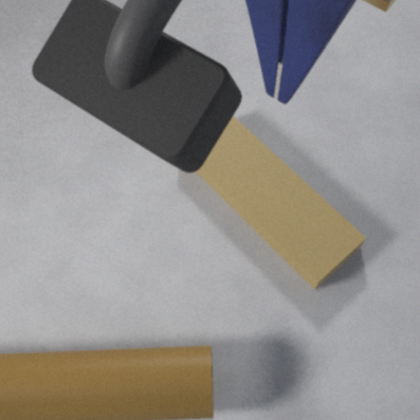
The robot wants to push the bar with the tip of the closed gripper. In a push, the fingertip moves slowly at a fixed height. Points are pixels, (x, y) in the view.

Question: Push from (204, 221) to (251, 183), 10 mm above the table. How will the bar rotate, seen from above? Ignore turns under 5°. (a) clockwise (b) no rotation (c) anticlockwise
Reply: a
